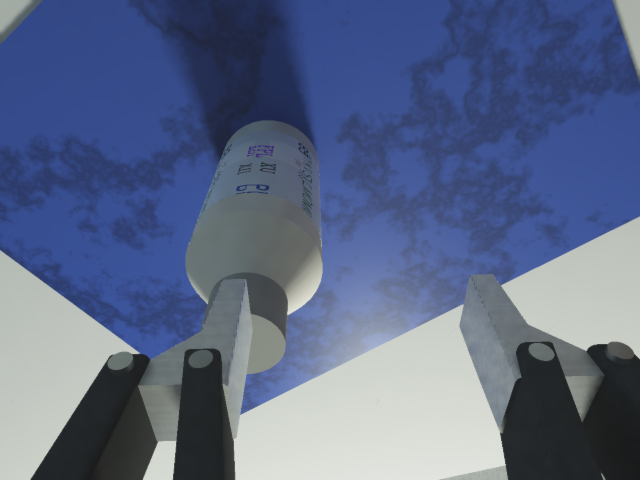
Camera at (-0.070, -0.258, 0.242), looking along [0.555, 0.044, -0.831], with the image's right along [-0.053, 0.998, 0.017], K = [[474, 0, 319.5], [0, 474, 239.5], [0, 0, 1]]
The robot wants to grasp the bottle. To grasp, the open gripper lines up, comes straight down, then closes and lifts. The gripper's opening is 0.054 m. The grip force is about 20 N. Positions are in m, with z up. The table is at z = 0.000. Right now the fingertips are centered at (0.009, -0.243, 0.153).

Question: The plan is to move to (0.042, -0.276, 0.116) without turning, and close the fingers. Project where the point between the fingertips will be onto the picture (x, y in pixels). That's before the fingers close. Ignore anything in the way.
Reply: (244, 303)

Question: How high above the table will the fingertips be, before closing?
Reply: 0.116 m

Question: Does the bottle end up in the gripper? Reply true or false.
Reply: true
